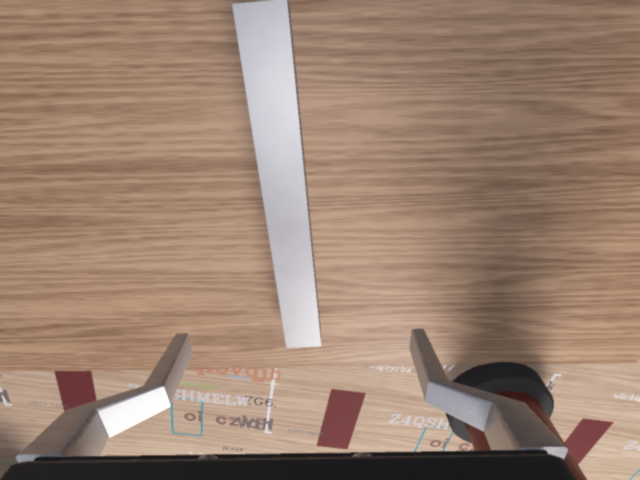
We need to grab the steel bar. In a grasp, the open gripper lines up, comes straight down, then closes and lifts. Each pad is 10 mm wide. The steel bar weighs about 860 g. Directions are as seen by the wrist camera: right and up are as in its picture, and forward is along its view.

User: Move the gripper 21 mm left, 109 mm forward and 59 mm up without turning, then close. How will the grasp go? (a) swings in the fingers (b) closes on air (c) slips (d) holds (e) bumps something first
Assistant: d
